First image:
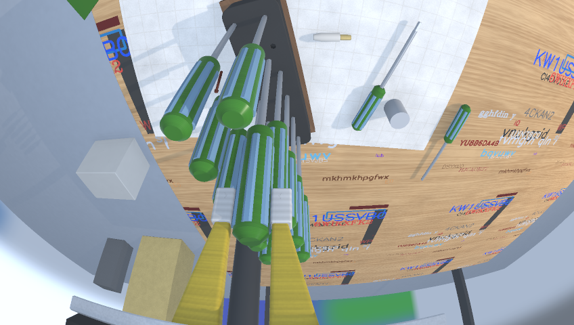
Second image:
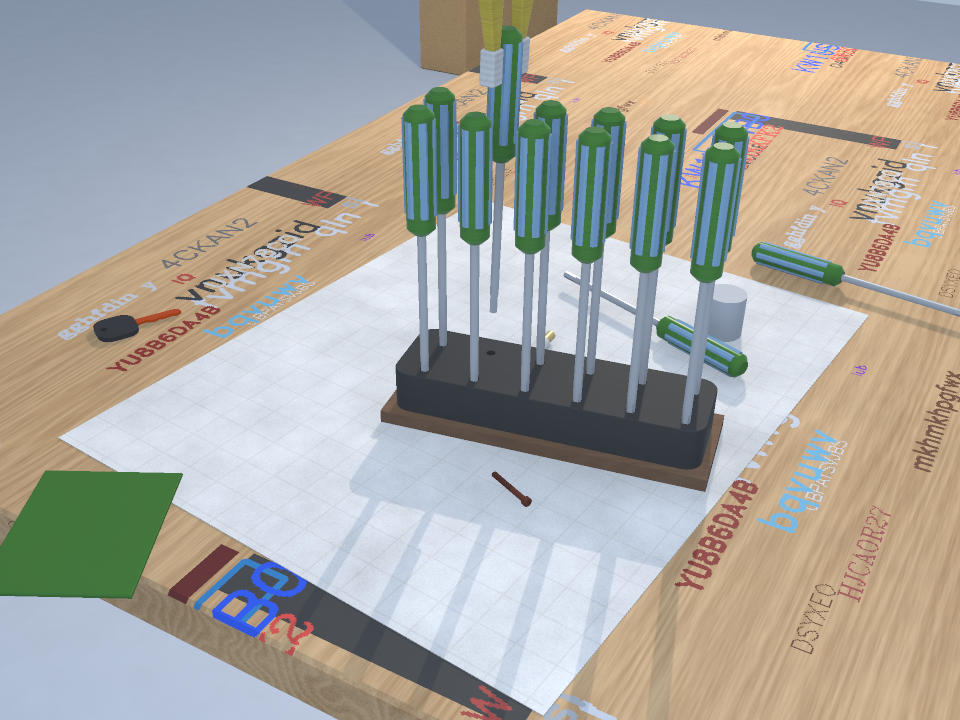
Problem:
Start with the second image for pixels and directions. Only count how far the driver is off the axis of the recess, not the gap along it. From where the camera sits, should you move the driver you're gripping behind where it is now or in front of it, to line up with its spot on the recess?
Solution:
Behind
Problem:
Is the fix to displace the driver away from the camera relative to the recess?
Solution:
Yes
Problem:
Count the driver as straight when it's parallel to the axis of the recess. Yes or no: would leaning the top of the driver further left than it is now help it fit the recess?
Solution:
yes
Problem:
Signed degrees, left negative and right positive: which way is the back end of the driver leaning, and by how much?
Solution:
+2°
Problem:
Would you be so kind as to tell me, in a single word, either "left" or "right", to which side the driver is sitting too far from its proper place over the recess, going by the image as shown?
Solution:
right
